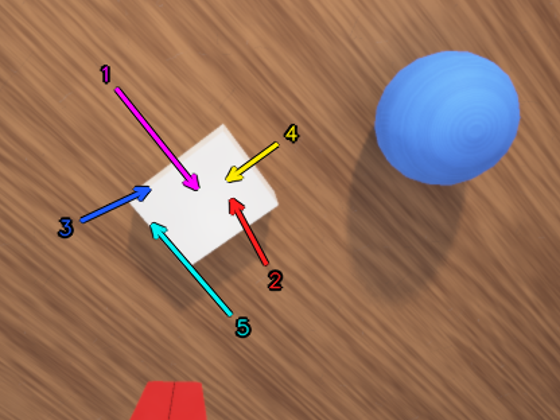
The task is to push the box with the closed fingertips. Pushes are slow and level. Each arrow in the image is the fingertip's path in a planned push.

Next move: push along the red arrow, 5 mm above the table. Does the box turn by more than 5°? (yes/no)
yes
